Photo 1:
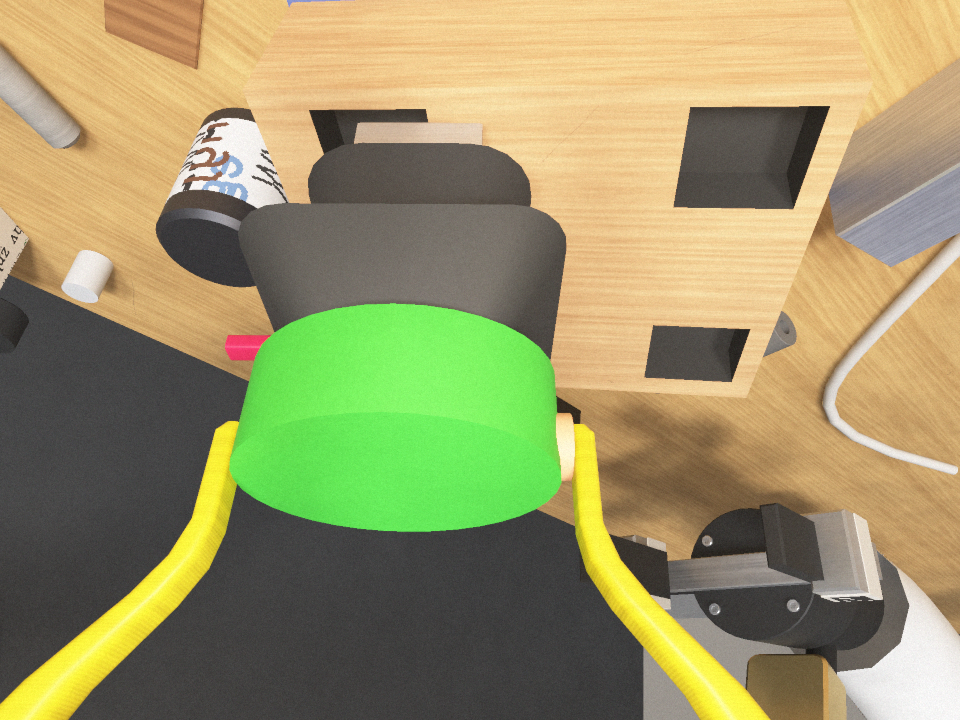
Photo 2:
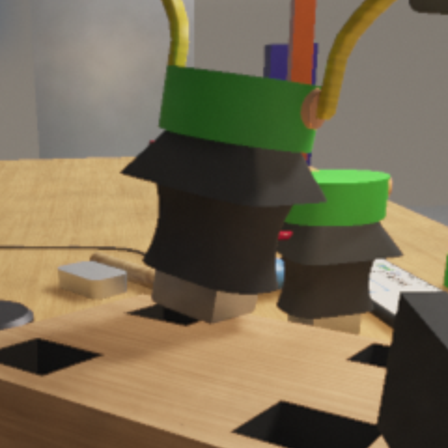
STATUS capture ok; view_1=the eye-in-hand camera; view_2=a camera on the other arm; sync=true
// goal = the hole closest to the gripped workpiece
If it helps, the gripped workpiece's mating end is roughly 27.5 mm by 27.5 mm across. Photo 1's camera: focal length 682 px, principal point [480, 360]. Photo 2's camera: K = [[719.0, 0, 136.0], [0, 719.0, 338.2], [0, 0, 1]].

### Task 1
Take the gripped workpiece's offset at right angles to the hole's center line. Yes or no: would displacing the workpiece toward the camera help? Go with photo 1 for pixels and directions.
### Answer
No

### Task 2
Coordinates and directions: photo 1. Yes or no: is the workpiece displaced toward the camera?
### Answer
Yes

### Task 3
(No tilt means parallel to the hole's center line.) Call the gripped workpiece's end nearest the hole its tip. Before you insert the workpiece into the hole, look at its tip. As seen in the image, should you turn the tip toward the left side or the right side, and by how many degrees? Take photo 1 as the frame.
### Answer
The right side, 7 degrees

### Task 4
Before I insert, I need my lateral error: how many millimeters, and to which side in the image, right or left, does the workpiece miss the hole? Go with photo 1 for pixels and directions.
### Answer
10.9 mm, right

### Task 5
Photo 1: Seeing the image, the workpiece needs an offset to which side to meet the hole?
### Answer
The left

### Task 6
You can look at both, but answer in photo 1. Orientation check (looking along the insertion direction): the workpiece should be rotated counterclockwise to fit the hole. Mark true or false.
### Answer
True

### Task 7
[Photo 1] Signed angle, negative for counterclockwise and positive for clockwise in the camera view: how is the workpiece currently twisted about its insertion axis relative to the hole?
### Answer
6°

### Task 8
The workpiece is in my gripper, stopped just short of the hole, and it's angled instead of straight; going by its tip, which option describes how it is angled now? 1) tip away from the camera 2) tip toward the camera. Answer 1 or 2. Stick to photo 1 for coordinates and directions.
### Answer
1
